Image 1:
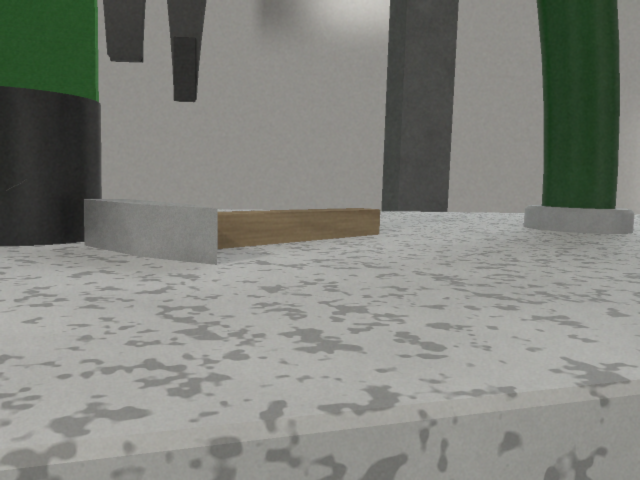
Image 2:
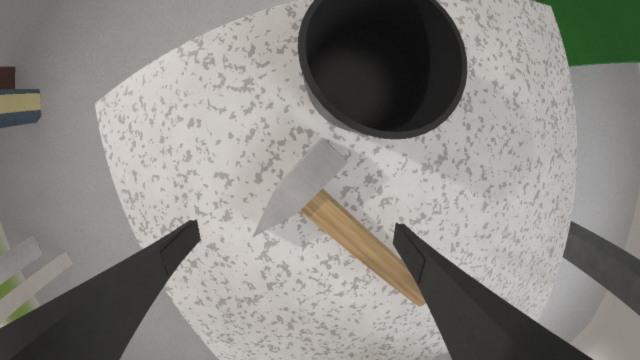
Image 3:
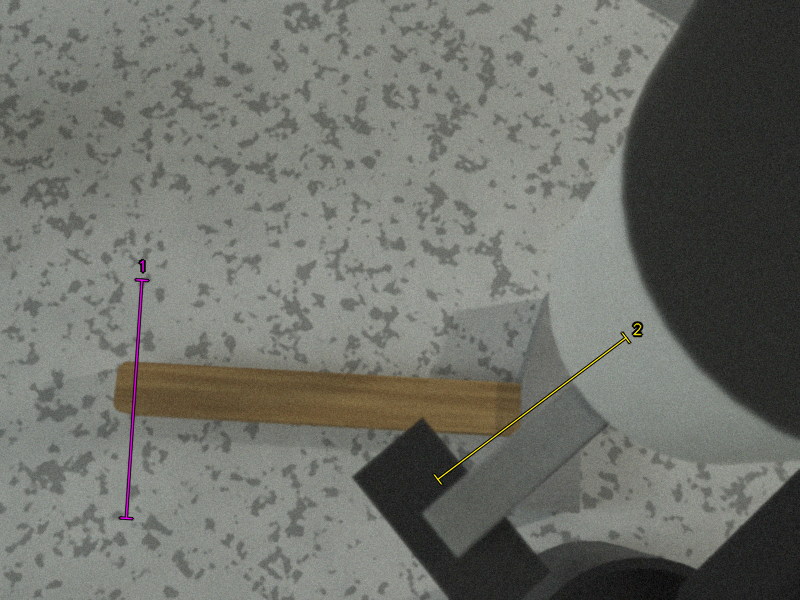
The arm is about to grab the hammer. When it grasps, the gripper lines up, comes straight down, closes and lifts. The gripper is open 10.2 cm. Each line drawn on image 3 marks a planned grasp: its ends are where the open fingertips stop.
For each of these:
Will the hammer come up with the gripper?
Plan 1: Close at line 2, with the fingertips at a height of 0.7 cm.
Yes
